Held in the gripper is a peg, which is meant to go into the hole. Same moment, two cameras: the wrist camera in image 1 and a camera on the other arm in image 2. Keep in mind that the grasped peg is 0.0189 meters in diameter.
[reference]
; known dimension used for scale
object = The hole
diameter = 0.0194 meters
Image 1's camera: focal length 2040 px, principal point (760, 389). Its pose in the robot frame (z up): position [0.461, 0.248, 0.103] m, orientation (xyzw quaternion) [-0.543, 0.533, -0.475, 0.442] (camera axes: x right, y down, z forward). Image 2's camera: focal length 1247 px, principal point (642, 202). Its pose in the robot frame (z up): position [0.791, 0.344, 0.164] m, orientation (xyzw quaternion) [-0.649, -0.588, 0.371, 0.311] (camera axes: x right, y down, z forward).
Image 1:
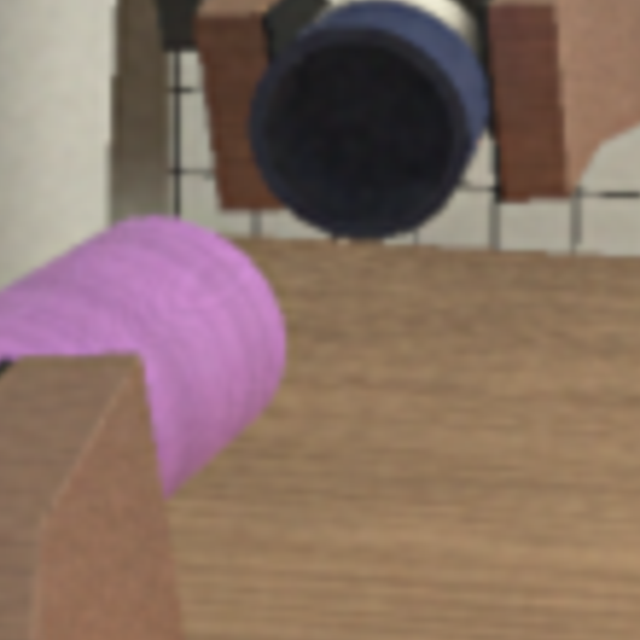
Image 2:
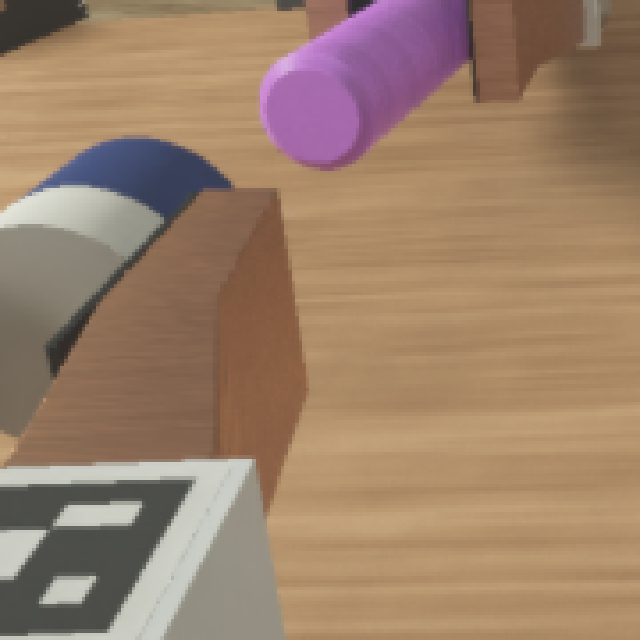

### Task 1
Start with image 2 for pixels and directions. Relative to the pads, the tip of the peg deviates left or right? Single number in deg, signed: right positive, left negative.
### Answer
-10
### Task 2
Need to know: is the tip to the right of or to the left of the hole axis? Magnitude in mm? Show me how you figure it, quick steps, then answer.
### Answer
Tip at (311, 116), hole at (150, 235)
Gap along the axis ≈ 52.9 mm
Pushed straight in, it lands at (199, 252)
Its miss has a component of 46.6 px right
Scale that way ≈ 9.03 px/mm
Offset = 46.6 / 9.03 = 5.2 mm
Answer: right, 5.2 mm
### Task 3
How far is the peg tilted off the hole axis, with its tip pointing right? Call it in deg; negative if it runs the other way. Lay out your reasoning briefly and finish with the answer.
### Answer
Tip at (311, 116)
50 mm back along its center line: (421, 35)
If it were straight, that would be at (374, 40)
The difference has a component of 47.3 px right
At about 5.32 px/mm, that's 47.3 / 5.32 = 8.9 mm
Its rear end leans asin(8.9 / 50) = 10° that way, so its tip points left
Answer: -10
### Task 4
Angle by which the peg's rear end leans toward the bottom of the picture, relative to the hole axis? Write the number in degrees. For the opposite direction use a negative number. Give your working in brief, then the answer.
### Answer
Tip at (311, 116)
50 mm back along its center line: (421, 35)
If it were straight, that would be at (374, 40)
The difference has a component of 5.4 px toward the top of the picture
At about 5.23 px/mm, that's 5.4 / 5.23 = 1.0 mm
Its rear end leans asin(1.0 / 50) = 1° that way, so its tip points toward the bottom of the picture
Answer: -1
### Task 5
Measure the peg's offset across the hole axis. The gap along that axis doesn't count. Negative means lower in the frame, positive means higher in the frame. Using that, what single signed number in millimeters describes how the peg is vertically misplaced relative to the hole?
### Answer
-2.1 mm
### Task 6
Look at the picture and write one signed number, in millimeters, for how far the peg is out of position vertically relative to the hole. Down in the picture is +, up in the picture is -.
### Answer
+2.1 mm
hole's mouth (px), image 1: (359, 135)
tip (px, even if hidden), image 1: (182, 324)
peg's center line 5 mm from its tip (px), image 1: (154, 344)
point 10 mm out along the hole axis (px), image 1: (341, 159)
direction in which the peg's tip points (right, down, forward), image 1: [0.17, -0.34, 0.92]
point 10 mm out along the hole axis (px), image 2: (180, 203)
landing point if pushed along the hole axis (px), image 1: (312, 158)
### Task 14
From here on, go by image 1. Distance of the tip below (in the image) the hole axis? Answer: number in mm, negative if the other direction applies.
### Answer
2.4
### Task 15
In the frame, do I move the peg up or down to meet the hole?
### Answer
up
